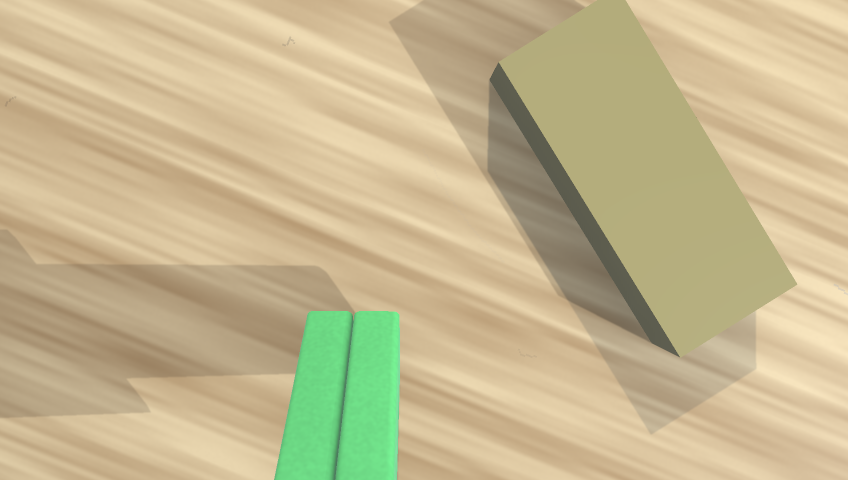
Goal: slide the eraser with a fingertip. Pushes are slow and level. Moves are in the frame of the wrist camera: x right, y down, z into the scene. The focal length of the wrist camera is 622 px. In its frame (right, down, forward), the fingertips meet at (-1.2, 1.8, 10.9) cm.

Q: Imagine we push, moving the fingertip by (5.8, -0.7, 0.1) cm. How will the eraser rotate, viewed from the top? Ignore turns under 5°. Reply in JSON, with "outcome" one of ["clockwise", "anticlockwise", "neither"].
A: {"outcome": "anticlockwise"}

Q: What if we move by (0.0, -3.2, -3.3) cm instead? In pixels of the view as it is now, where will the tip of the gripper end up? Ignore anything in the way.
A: (325, 120)
